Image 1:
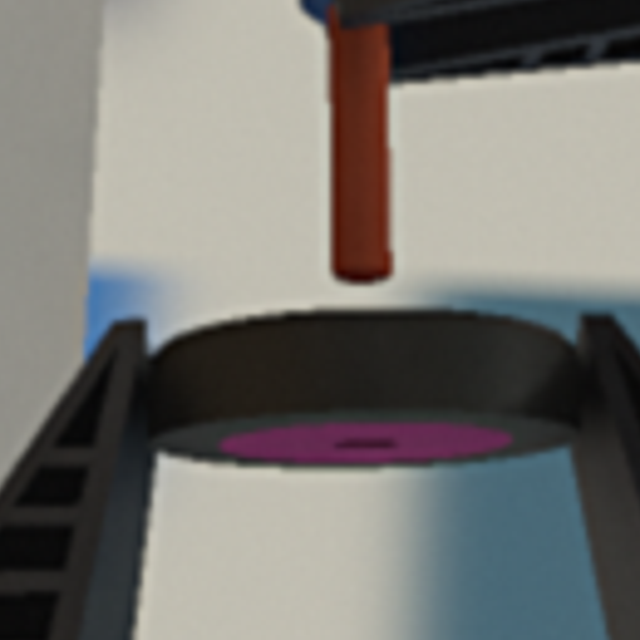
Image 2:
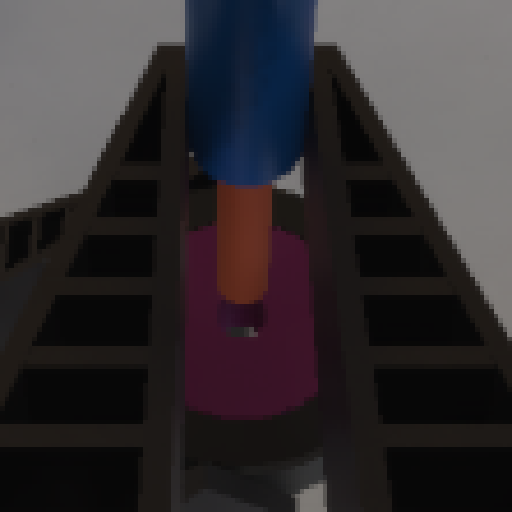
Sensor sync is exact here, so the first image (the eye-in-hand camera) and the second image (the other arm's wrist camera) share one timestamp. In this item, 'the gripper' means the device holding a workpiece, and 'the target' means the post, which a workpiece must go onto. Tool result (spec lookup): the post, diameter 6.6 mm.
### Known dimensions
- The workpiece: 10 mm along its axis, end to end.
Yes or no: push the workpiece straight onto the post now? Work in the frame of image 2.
Yes. It's lined up and straight, so slide it straight on.
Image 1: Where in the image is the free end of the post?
(362, 278)
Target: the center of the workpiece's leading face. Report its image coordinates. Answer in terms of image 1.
(363, 353)
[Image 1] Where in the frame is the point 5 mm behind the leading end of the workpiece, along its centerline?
(364, 400)
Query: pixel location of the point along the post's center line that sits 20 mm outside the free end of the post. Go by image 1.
(365, 467)
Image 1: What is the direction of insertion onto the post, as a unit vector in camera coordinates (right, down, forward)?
[-0.02, -0.98, 0.20]
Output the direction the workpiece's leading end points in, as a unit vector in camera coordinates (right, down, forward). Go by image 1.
[-0.02, -0.98, 0.20]
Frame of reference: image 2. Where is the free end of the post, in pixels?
(242, 284)
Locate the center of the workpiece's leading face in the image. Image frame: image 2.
(240, 314)
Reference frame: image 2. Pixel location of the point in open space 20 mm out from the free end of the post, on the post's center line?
(240, 356)
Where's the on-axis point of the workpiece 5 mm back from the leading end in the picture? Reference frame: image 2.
(240, 333)
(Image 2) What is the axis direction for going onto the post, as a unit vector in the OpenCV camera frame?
[0.00, -0.63, -0.77]
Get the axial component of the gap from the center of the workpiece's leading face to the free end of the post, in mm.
8.1 mm
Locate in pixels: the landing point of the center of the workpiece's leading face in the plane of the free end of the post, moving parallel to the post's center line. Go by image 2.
(241, 284)
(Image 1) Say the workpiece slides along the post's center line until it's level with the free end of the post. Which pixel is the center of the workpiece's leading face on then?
(362, 278)
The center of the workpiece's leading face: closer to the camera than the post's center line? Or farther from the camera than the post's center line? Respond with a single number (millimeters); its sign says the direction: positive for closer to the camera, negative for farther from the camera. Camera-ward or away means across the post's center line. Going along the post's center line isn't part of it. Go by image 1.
0.1
